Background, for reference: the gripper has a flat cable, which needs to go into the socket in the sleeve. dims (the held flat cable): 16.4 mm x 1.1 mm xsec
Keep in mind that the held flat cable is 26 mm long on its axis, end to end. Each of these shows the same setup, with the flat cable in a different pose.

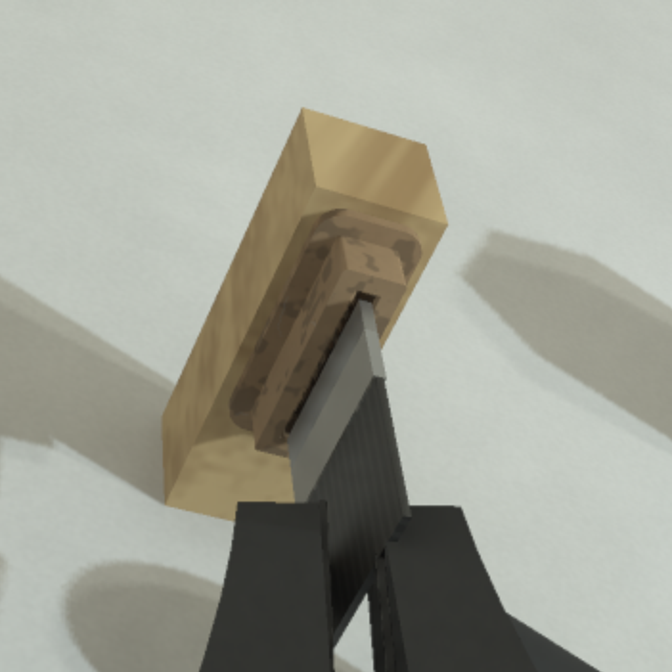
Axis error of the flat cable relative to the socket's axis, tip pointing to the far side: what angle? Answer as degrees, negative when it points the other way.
0
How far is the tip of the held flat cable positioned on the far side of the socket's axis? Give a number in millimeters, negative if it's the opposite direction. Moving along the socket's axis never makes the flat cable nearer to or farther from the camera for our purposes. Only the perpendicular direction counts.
0.1
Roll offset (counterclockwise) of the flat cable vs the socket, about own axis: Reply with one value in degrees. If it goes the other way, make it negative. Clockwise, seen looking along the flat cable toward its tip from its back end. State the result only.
0
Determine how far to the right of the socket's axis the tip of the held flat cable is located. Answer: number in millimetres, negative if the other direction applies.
-0.1

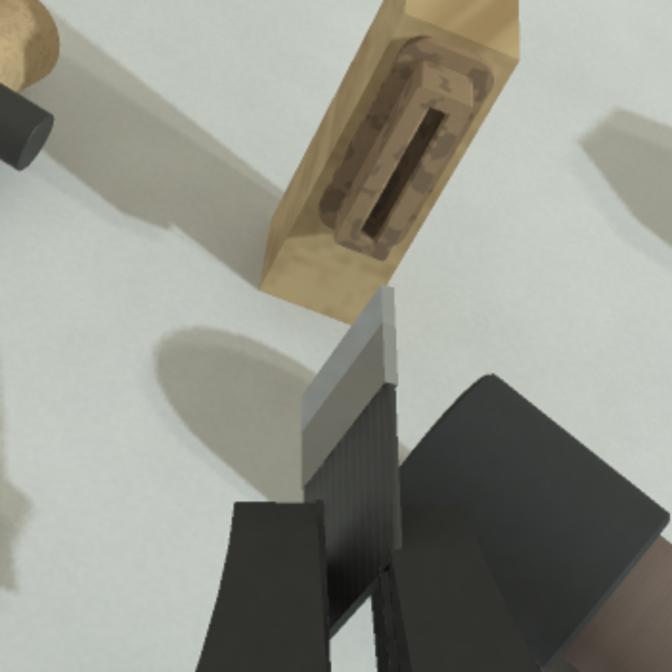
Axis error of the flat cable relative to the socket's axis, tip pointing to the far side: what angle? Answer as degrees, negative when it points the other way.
-10
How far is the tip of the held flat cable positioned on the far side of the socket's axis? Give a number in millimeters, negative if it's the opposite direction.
-3.8
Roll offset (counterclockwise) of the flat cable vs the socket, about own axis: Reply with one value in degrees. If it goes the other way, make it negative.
-1
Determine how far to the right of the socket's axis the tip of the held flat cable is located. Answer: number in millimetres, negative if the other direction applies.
-3.7

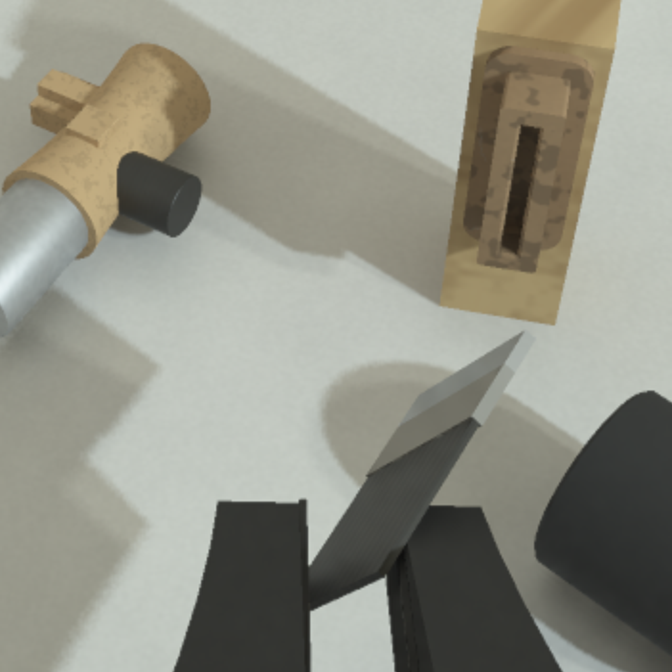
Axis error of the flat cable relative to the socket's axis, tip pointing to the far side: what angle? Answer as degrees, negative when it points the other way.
0
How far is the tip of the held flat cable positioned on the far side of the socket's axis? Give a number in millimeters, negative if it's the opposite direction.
-2.3
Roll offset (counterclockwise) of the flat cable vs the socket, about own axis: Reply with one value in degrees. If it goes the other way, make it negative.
-30
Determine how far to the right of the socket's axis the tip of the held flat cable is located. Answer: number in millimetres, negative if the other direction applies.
-1.3

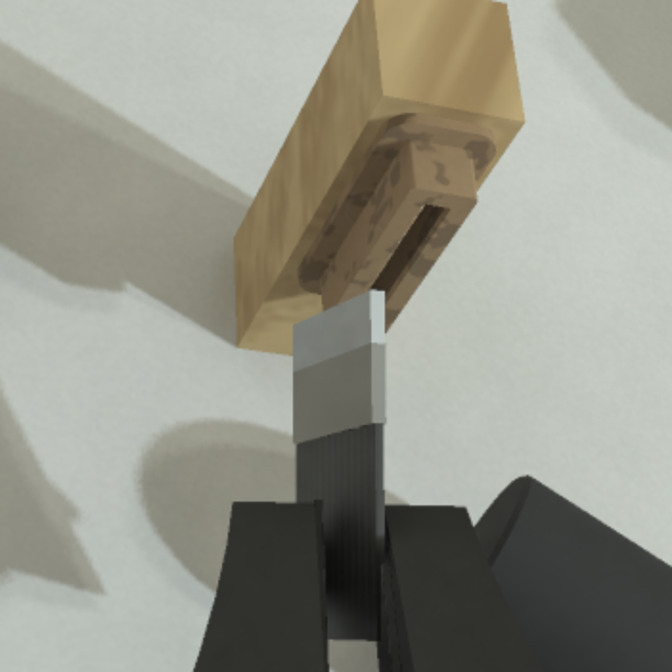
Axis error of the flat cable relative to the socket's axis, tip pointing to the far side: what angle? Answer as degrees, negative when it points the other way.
-23
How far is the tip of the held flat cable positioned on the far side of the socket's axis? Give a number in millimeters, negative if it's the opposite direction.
-5.2
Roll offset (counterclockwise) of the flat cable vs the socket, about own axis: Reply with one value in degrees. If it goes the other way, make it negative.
-1
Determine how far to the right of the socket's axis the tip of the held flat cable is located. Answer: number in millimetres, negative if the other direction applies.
-5.2

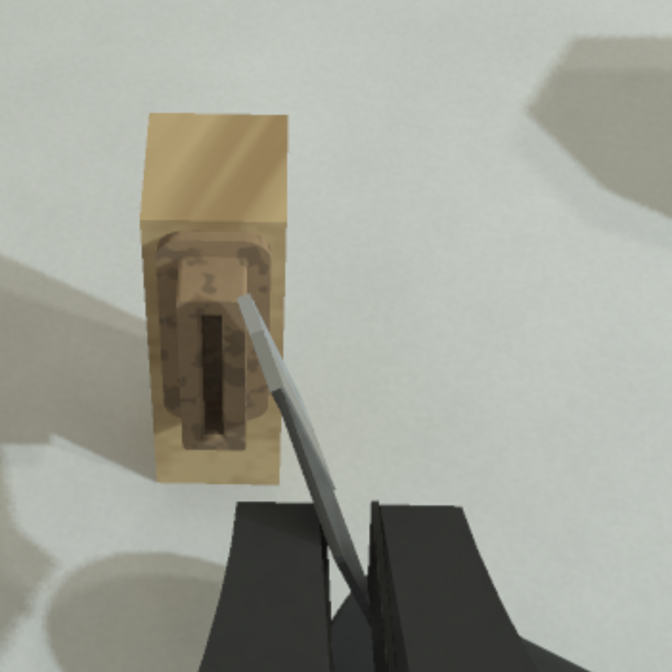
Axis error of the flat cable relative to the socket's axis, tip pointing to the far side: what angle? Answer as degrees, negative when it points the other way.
1
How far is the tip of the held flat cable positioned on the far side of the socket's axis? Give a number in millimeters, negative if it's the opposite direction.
-5.7
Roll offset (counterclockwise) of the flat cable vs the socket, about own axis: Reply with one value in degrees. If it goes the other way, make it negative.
17
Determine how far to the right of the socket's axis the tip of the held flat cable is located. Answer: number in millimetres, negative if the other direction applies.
4.9

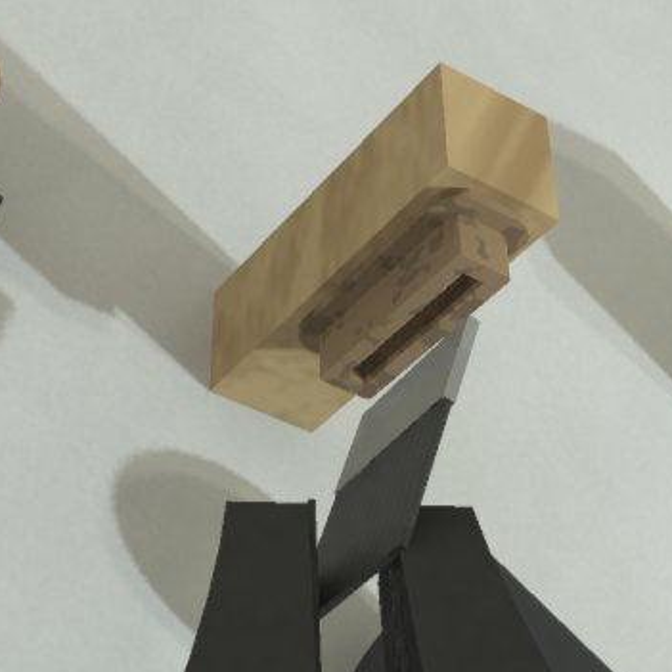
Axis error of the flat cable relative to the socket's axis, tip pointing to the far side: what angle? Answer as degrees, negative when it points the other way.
10
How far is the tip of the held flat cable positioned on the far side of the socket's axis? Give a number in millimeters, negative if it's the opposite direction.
-2.9
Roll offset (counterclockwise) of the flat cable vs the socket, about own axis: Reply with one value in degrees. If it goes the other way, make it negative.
3
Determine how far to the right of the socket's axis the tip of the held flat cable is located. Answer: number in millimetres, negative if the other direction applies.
0.5

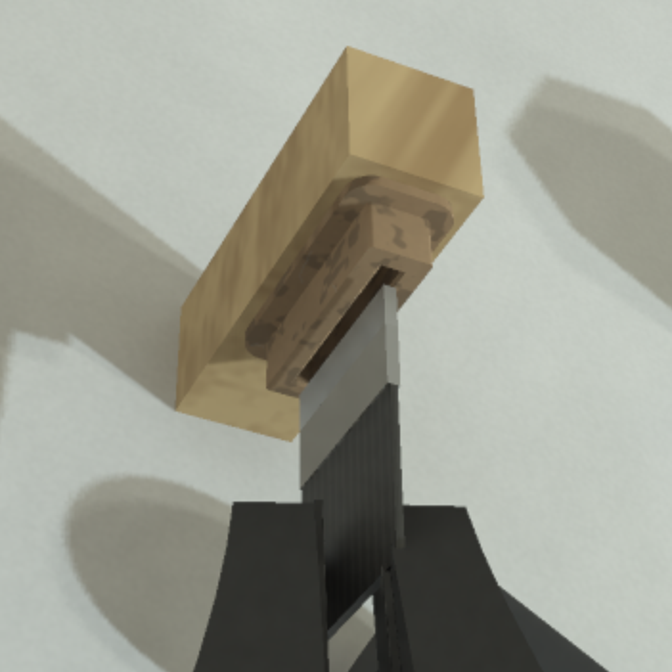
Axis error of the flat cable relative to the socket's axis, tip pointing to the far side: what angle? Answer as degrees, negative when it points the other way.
0
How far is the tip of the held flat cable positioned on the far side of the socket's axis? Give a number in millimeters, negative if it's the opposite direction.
0.0
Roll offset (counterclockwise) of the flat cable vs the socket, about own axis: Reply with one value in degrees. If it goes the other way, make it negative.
0
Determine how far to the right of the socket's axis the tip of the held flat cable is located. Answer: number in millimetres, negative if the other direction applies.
0.0

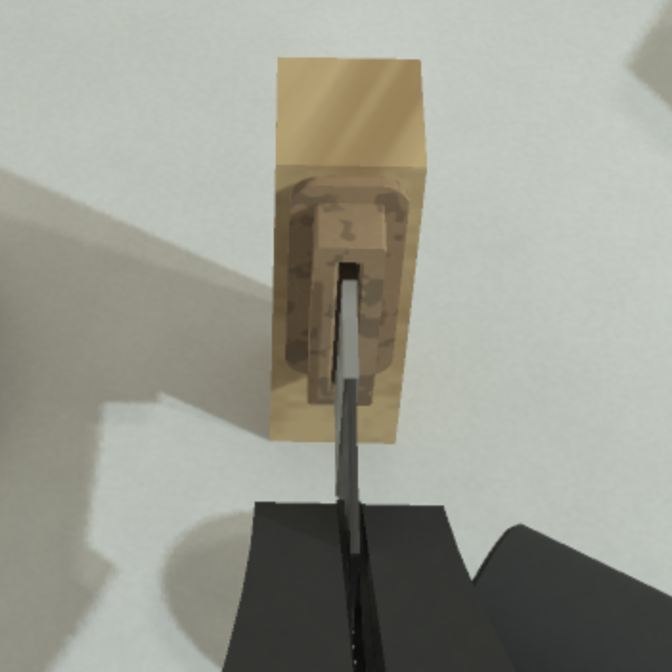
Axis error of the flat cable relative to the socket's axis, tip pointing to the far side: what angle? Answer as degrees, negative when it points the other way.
0
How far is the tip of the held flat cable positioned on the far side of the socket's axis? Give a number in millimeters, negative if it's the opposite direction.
0.0
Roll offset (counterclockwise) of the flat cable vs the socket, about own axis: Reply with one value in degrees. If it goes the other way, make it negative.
0
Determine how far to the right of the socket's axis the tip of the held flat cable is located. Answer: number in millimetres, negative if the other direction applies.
0.0
